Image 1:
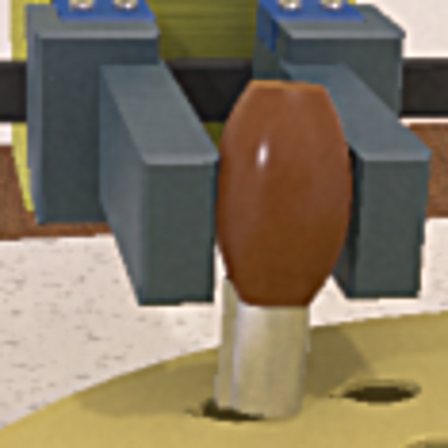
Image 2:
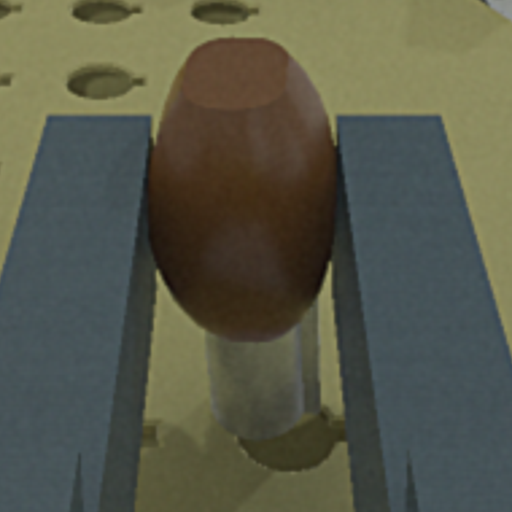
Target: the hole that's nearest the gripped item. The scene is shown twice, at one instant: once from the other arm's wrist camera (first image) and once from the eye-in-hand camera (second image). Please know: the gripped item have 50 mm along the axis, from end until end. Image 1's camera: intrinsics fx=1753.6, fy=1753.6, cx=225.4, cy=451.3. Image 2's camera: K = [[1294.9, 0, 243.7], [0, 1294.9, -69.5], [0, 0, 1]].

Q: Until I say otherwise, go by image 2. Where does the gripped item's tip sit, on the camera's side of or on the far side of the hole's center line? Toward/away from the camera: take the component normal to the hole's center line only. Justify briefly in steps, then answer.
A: Image 2: lower end at (258, 402), hole at (286, 429)
Image 1: lower end at (265, 407), hole at (240, 407)
Let g be the gap along the axis, d the offset away from image 2's camera, and s the offset to the right in image 2
s ≈ -3.7 mm
In image 2 it looks 2.7 mm out along the axis: 0.71 g + 0.71 d + 0.01 s = 2.7
In image 1 it looks -0.1 mm out along the axis: 0.93 g - 0.36 d - 0.03 s = -0.1
Solving: g = 0.9 mm, d = 2.9 mm
Answer: far side

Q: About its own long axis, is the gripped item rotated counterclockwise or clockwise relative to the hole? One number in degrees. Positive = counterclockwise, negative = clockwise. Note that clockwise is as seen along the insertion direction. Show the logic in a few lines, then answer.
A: Across its lower end, its midline runs from (206, 401) to (311, 404)
Matched to the hole, that would run from (206, 408) to (310, 397)
So it's rolled about 10° clockwise
Answer: -10

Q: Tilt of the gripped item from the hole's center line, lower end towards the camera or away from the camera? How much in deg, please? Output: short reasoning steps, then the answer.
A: If it were straight, the gripped item would be seen about 46° from end-on
It's seen about 41° from end-on
Its rear end leans 46 - 41 = 5° towards the camera, so its lower end points away from the camera
Answer: 5° away

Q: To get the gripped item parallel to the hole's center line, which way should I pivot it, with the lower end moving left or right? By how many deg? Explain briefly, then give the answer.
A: Lower end at (258, 402)
30 mm back along its center line: (245, 216)
If it were straight, that would be at (275, 201)
The difference has a component of 27.5 px left
At about 8.84 px/mm, that's 27.5 / 8.84 = 3.1 mm
Its rear end leans asin(3.1 / 30) = 6° that way, so its lower end points right
Answer: 6° left
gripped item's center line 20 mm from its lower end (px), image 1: (274, 281)
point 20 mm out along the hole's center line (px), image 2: (299, 298)
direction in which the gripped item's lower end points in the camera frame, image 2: [0.05, 0.87, 0.48]
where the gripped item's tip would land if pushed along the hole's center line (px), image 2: (258, 408)
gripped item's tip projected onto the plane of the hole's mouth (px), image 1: (265, 412)

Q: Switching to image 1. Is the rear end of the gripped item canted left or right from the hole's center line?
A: right

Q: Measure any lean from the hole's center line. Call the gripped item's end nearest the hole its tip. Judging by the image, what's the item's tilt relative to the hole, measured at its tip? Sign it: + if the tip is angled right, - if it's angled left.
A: -5°
